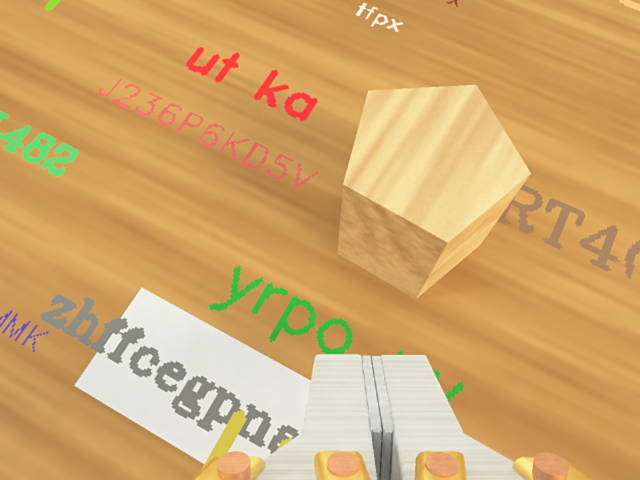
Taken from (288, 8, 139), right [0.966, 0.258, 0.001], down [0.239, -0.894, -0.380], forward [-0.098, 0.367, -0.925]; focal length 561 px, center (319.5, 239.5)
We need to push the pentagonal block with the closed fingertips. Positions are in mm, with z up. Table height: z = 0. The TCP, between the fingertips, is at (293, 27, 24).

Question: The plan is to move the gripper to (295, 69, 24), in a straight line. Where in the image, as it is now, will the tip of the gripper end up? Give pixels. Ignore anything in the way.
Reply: (418, 197)

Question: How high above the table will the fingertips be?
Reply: 24 mm

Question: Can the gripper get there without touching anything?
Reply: No

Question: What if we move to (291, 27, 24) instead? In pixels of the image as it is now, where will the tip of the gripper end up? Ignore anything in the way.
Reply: (358, 378)

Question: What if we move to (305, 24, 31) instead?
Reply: (430, 406)

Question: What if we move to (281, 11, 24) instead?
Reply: (292, 444)
